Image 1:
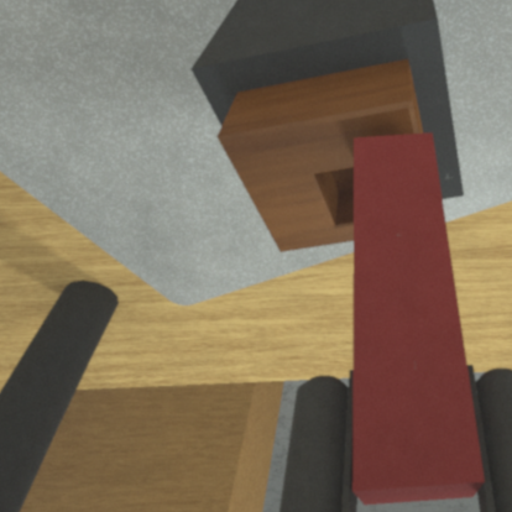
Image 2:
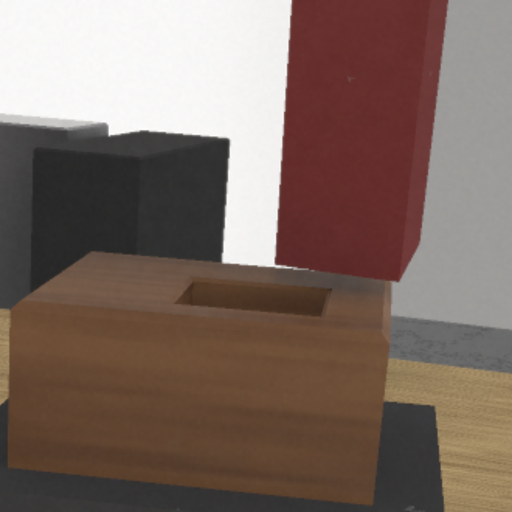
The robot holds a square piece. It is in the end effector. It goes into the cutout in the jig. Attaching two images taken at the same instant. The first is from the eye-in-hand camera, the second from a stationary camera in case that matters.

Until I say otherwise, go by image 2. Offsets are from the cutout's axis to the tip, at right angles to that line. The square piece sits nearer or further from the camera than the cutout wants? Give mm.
Further, 14.9 mm.

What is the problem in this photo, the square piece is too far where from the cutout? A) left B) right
B

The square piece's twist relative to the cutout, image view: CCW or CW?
CW

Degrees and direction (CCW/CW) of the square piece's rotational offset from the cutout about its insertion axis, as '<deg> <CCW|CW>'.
9 CW

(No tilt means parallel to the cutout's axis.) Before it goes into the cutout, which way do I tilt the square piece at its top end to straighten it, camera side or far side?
Far side
